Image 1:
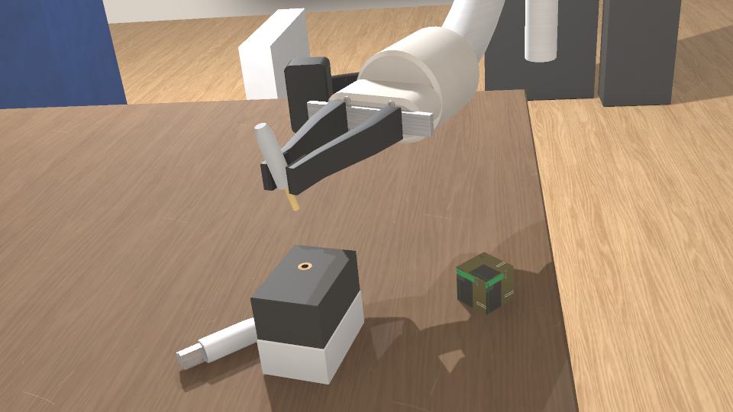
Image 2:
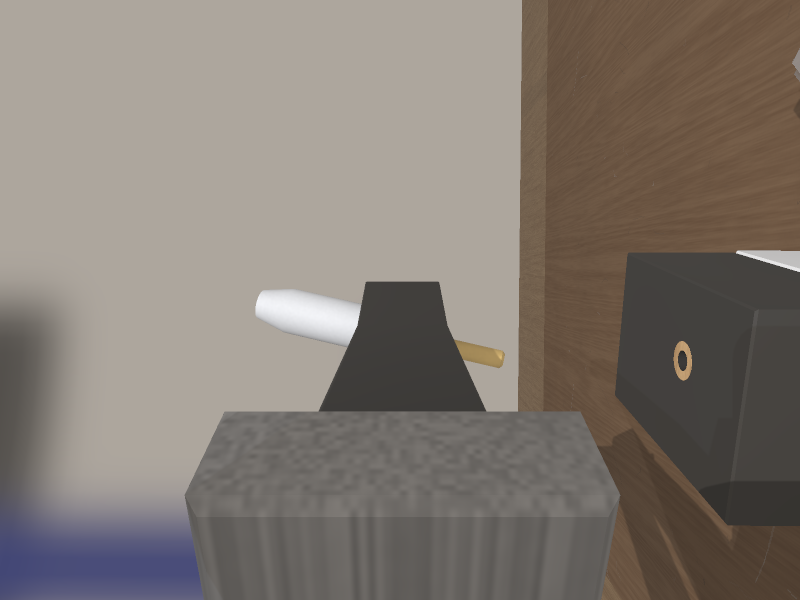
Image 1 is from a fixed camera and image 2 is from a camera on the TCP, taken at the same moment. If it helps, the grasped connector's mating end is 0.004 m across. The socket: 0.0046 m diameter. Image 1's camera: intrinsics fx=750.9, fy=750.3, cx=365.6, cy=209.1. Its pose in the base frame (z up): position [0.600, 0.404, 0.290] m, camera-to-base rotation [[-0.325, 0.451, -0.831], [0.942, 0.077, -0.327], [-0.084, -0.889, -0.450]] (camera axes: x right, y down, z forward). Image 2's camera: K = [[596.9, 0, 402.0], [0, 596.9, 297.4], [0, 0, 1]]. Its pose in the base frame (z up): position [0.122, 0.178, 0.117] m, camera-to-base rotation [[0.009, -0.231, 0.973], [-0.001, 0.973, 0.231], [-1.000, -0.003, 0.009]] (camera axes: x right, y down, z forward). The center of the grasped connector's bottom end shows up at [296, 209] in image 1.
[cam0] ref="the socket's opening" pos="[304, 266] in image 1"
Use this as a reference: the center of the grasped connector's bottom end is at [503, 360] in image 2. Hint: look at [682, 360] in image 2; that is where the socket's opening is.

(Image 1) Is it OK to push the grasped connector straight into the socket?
Not yet. Swing the grasped connector's back end 14° right and 4° farther from the camera, pivoting on its tip. Move the grasped connector 0.6 mm farther from the camera. Then push it straight in.
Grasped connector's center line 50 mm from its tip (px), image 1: [265, 136]
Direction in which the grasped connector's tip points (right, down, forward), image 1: [0.30, 0.80, 0.51]
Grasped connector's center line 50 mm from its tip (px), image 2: [290, 310]
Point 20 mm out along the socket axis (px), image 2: [591, 360]
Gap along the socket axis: 39.2 mm
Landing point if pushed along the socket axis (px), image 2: [681, 360]
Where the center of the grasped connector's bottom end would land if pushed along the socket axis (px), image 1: [304, 266]
